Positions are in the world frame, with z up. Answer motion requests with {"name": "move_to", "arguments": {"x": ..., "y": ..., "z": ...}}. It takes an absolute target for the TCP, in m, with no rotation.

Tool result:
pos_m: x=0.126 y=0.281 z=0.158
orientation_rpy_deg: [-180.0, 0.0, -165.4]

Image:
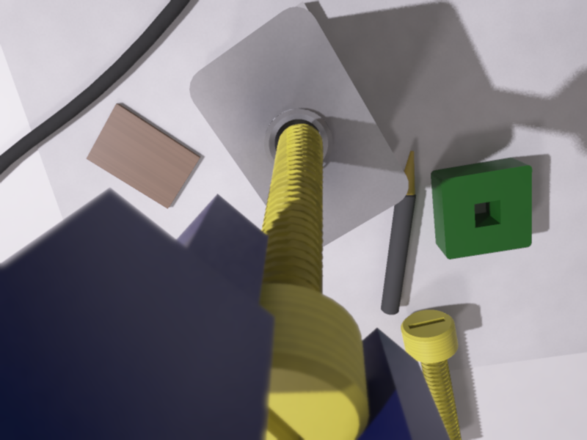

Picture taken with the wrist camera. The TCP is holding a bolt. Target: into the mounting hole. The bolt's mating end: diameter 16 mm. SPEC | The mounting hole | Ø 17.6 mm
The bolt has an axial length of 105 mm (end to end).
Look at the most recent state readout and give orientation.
[-180.0, 0.0, -165.4]
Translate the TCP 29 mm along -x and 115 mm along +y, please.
{"name": "move_to", "arguments": {"x": 0.097, "y": 0.396, "z": 0.158}}
